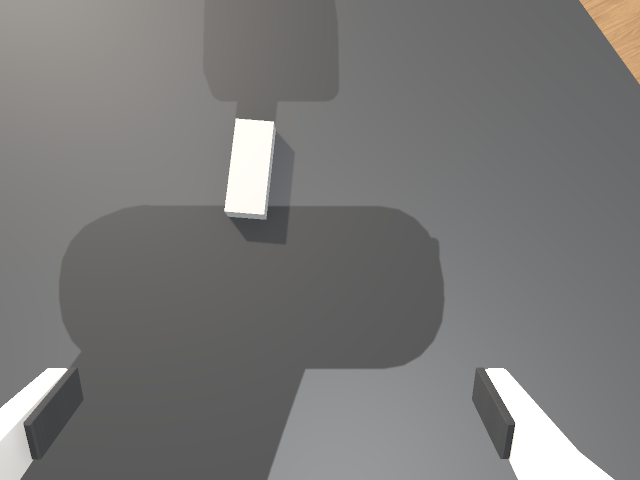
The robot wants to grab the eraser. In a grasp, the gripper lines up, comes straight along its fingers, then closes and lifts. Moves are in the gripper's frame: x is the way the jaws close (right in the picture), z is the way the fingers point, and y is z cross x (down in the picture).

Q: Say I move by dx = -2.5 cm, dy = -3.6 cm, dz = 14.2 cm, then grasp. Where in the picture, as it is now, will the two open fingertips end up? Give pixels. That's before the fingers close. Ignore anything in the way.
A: (147, 161) and (350, 162)

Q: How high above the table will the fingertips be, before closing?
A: 0.8 cm

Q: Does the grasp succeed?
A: Yes.
